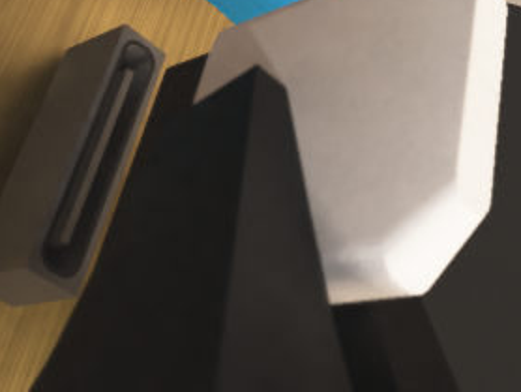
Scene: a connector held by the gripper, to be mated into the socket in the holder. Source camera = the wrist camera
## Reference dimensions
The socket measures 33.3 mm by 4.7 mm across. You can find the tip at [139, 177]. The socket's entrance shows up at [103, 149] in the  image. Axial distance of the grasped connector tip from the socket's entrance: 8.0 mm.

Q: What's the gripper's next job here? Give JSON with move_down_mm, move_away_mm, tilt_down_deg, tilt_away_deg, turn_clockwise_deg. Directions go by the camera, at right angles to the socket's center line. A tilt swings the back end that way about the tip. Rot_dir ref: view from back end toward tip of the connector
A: {"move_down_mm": -4.7, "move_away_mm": 1.7, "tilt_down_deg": 0, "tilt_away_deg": 0, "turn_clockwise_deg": 0}
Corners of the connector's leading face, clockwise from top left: [166, 63], [187, 79], [108, 311], [82, 296]
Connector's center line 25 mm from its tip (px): [282, 139]
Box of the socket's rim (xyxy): [49, 45, 149, 270]
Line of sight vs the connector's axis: 39 degrees
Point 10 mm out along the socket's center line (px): [150, 135]
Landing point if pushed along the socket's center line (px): [102, 187]
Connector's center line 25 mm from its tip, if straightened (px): [282, 139]
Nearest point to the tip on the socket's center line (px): [140, 138]
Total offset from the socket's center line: 5.0 mm
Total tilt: 0 degrees
